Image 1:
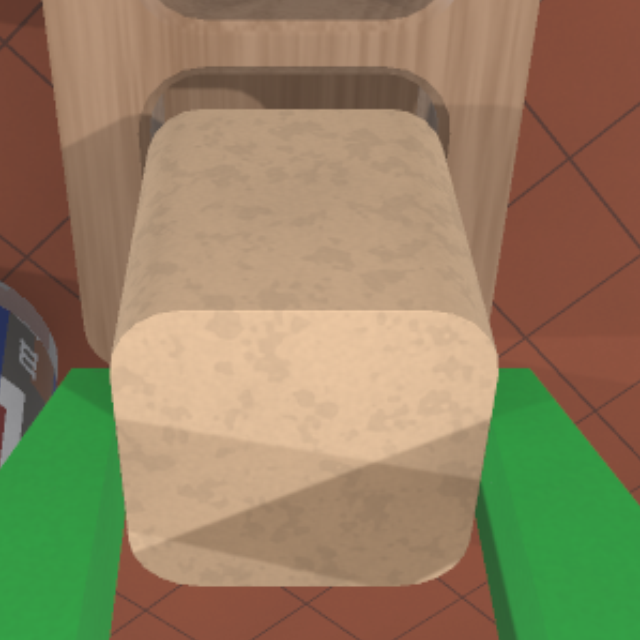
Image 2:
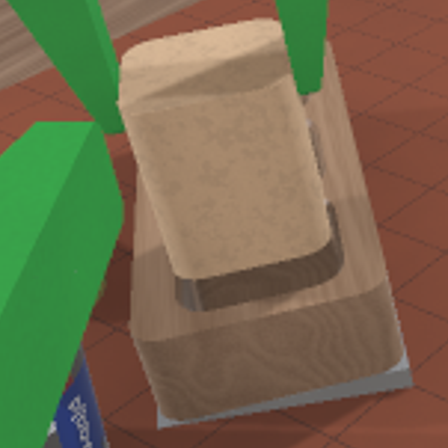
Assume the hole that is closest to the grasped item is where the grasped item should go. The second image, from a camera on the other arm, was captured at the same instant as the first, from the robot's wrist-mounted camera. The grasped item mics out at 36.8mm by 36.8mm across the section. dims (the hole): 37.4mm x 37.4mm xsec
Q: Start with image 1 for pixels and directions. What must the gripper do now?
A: It's lined up and straight, so push it straight in.
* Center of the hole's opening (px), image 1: (292, 212)
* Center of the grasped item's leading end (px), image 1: (293, 243)
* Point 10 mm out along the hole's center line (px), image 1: (294, 250)
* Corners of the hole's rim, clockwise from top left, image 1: (145, 77), (445, 77), (418, 326), (163, 326)
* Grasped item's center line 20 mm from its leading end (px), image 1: (296, 331)
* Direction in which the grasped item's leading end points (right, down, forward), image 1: [0.00, -0.66, 0.76]
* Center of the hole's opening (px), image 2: (258, 251)
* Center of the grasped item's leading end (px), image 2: (250, 224)
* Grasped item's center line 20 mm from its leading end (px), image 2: (229, 153)
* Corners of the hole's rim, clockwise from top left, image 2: (180, 227), (326, 195), (342, 277), (180, 314)
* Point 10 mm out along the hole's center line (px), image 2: (248, 217)
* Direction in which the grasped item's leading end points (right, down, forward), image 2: [0.11, 0.82, 0.56]
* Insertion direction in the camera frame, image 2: [0.11, 0.82, 0.56]
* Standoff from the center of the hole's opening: 8 mm
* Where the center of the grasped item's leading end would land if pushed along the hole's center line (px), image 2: (258, 251)
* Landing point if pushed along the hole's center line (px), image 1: (292, 213)
